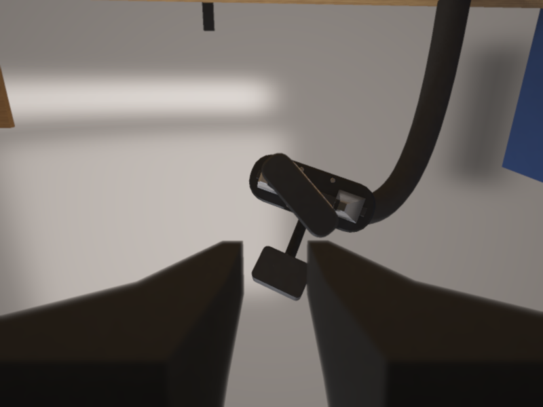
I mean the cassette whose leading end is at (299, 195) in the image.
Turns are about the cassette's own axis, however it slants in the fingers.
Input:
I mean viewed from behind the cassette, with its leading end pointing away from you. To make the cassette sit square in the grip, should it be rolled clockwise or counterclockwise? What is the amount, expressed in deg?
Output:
Clockwise, 30°

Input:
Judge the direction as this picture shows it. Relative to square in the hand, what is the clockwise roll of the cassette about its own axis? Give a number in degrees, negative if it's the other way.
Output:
30

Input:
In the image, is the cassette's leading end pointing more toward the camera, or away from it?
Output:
Toward

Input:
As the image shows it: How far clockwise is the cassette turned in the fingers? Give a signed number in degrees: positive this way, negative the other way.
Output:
30

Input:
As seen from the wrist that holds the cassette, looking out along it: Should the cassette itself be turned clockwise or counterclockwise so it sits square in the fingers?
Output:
Clockwise
